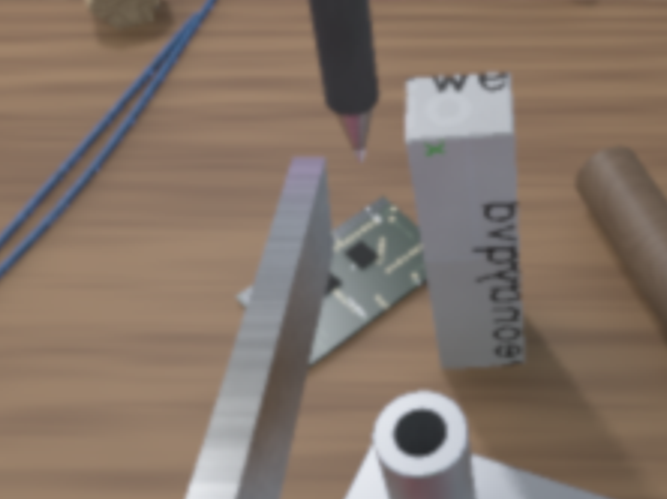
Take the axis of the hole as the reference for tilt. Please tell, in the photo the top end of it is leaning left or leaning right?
right
